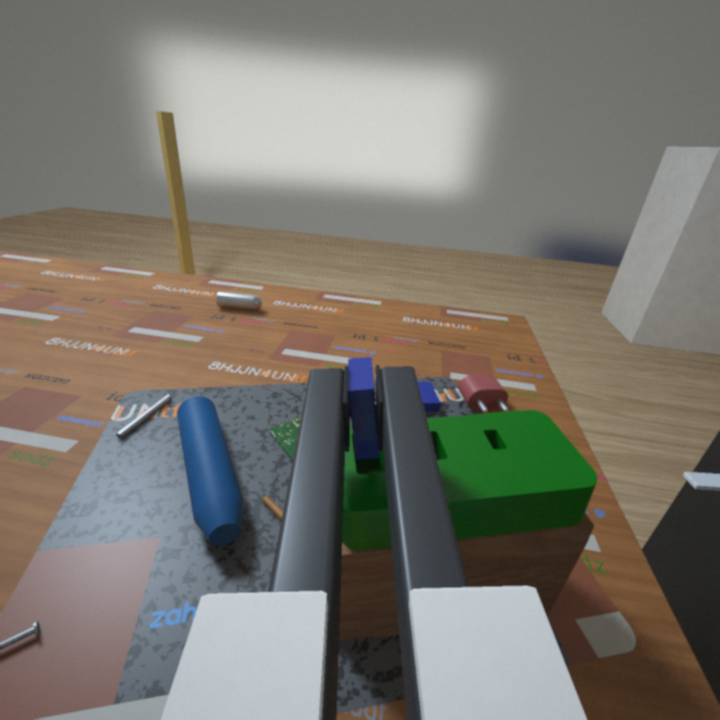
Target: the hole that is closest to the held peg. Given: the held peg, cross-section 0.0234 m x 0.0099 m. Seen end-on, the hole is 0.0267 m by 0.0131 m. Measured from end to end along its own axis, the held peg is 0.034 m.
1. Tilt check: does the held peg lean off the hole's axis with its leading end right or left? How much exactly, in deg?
3° right

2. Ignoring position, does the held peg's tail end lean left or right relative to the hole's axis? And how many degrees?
3° left
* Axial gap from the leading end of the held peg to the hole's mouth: 7.0 mm

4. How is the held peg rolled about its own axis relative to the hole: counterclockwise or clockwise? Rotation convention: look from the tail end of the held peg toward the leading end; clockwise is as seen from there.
Clockwise

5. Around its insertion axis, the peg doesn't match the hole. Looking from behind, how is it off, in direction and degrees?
Clockwise by 6°
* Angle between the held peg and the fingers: 90°
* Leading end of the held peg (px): (367, 439)
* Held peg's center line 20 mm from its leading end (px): (363, 401)
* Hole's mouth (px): (368, 451)
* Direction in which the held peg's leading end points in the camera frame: [0.09, 0.86, 0.50]
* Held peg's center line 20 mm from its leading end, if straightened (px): (366, 401)
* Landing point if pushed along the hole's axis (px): (367, 451)
